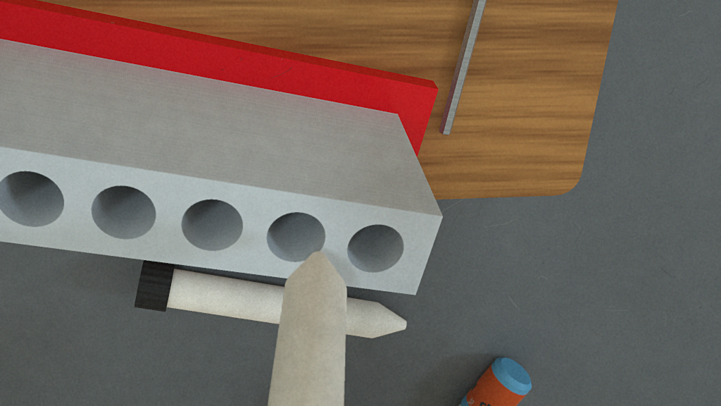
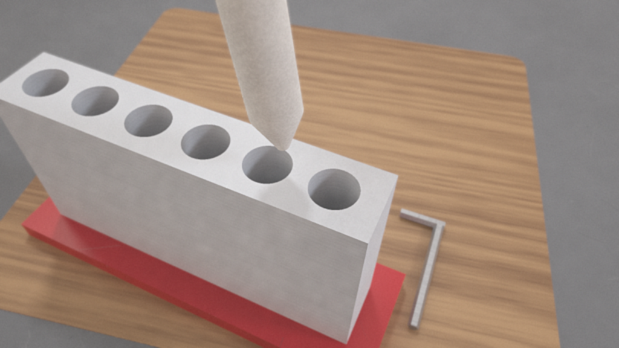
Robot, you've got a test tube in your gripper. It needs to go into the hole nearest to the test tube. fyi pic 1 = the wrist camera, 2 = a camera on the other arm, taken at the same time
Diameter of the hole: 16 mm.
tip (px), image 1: [318, 257]
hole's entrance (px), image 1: [296, 237]
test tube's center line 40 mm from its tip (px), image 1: [309, 368]
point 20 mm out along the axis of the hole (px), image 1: [300, 281]
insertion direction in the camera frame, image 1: [-0.13, -0.49, 0.86]
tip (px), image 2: [283, 146]
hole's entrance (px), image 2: [267, 164]
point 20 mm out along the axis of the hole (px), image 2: [264, 117]
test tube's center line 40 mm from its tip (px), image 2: [257, 29]
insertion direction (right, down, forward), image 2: [-0.02, 0.66, 0.75]
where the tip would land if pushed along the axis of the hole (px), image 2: [283, 167]
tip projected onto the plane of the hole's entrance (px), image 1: [315, 237]
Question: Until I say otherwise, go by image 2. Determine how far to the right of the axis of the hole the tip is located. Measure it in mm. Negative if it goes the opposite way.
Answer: 5.0
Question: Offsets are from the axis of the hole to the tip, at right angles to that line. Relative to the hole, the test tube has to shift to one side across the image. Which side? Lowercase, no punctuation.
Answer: left
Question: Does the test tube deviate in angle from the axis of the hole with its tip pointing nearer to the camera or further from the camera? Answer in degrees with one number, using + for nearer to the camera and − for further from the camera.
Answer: 0
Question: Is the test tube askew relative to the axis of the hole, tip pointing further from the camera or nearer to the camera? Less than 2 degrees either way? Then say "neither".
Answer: neither
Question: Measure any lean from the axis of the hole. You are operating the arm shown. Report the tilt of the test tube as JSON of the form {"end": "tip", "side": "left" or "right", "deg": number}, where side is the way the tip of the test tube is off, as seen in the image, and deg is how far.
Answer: {"end": "tip", "side": "right", "deg": 8}
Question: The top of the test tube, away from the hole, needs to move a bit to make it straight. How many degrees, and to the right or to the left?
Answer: 8° to the right
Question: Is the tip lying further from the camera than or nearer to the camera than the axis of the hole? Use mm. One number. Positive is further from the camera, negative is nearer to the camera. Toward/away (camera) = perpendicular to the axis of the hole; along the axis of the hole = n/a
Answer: -1.7
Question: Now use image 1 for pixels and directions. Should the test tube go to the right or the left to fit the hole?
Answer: It should go to the left.
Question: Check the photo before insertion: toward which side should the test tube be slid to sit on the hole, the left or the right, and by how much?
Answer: The left, 5.2 mm
